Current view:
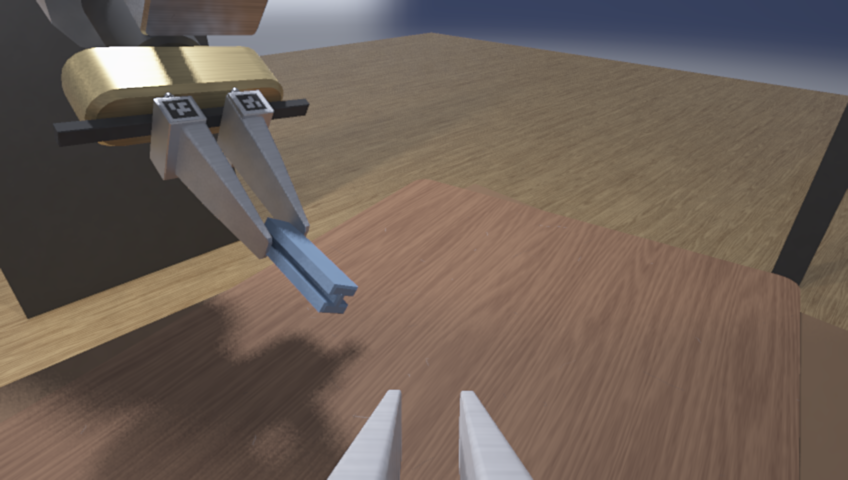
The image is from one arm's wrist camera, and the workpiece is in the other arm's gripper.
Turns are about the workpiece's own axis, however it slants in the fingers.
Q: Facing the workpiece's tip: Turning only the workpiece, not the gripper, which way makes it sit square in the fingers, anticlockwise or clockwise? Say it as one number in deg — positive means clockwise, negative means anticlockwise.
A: -27.3

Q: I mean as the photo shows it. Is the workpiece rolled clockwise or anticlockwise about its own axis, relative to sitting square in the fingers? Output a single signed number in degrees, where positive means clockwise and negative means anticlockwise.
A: +27.3

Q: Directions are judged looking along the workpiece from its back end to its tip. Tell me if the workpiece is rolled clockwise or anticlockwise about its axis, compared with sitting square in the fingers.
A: Anticlockwise

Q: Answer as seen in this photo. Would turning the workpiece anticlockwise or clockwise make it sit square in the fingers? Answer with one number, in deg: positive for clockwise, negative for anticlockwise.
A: -27.3

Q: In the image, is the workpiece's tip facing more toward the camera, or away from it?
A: Toward
